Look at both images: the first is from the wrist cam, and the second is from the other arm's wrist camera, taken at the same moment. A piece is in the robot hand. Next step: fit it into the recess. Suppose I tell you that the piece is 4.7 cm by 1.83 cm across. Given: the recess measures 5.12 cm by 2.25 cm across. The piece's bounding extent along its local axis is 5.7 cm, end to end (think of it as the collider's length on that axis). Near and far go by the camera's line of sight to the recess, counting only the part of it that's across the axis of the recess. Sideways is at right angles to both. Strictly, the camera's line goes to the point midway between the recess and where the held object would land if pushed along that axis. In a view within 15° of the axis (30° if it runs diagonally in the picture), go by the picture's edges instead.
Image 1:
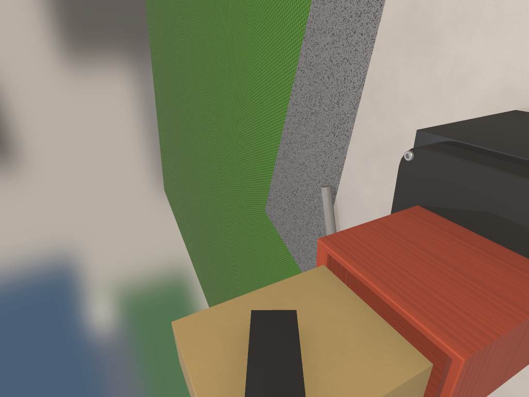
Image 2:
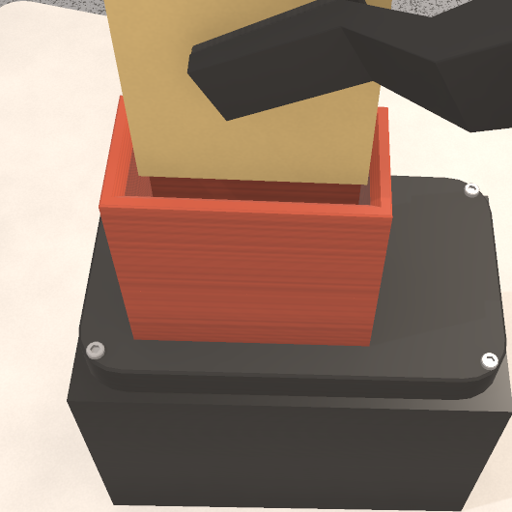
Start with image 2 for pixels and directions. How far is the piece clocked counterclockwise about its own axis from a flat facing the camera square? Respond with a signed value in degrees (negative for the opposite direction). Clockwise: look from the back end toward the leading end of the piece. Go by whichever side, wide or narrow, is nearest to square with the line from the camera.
-4
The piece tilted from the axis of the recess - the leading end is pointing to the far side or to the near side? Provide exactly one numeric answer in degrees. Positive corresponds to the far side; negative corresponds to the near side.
0
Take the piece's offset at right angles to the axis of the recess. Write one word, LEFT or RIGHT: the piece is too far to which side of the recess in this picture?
RIGHT
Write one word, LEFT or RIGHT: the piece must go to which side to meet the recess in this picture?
LEFT
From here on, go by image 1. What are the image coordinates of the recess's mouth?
[367, 321]
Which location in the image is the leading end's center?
[365, 326]
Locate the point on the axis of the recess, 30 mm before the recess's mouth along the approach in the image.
[290, 359]
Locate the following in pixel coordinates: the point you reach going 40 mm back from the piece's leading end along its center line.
[256, 380]
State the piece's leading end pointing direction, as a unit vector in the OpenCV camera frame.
[0.89, -0.22, 0.40]
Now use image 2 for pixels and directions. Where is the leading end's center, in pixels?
[256, 147]
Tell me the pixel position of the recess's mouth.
[251, 153]
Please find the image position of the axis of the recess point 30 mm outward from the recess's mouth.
[247, 47]
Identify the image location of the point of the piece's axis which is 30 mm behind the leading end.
[253, 39]
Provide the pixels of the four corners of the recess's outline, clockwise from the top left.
[136, 109], [369, 119], [371, 199], [122, 189]
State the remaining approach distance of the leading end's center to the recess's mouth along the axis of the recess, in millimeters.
1.9 mm
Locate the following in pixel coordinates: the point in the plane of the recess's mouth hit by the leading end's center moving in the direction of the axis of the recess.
[256, 153]
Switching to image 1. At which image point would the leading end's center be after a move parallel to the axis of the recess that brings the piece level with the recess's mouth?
[369, 323]
